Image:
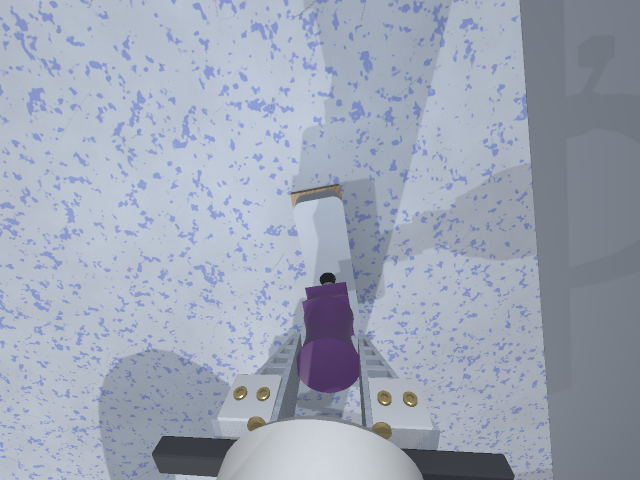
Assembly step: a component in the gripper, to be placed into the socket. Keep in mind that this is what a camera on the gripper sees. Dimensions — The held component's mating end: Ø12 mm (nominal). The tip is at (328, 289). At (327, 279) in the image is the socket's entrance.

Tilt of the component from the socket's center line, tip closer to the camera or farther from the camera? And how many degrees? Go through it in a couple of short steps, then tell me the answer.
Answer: If it were straight, the component would be seen about 32° from end-on
It's seen about 27° from end-on
Its tail end leans 32 - 27 = 5° closer to the camera, so its tip points farther from the camera
Final answer: 5° farther

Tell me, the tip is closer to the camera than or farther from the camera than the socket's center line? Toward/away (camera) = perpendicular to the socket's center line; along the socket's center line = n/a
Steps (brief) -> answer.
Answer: Tip at (328, 289), socket at (327, 279)
Gap along the axis ≈ 11.0 mm
Pushed straight in, it lands at (327, 281)
Its miss has a component of 2.1 px farther from the camera
Scale that way ≈ 1.17 px/mm
Offset = 2.1 / 1.17 = 1.8 mm
Final answer: farther

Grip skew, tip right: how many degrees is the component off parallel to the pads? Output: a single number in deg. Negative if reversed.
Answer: -3

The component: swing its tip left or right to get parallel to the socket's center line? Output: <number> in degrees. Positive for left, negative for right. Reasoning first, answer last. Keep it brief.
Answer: Tip at (328, 289)
50 mm back along its center line: (328, 333)
If it were straight, that would be at (335, 340)
The difference has a component of 6.2 px left
At about 1.91 px/mm, that's 6.2 / 1.91 = 3.2 mm
Its tail end leans asin(3.2 / 50) = 4° that way, so its tip points right
Final answer: +4

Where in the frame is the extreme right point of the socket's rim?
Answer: (335, 278)

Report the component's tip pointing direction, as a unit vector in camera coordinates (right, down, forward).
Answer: [0.04, -0.27, 0.96]

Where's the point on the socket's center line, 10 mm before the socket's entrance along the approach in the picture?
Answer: (328, 286)
